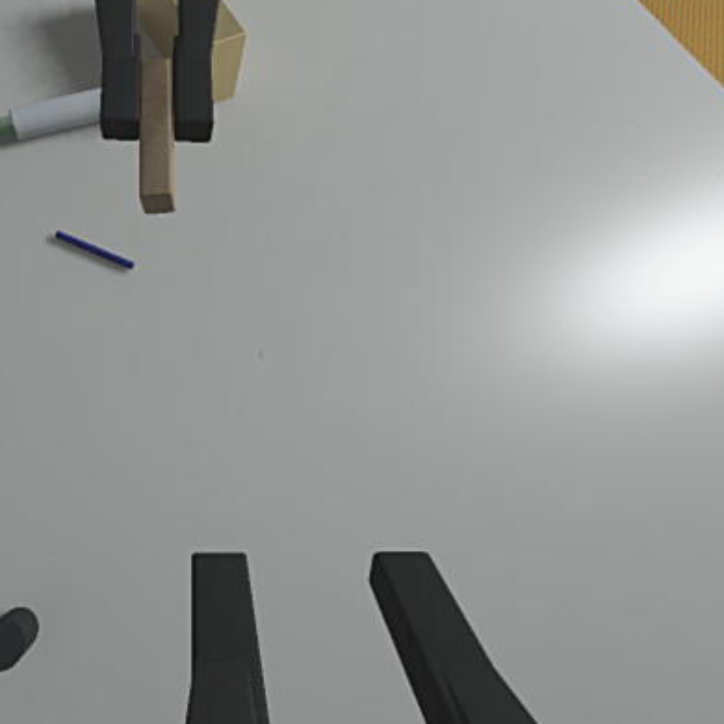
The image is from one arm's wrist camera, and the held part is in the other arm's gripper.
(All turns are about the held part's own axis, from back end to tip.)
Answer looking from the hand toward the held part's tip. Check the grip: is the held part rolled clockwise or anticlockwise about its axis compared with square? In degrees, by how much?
clockwise, 9.8 deg
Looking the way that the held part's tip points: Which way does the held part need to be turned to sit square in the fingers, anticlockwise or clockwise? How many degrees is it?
anticlockwise, 9.8 deg
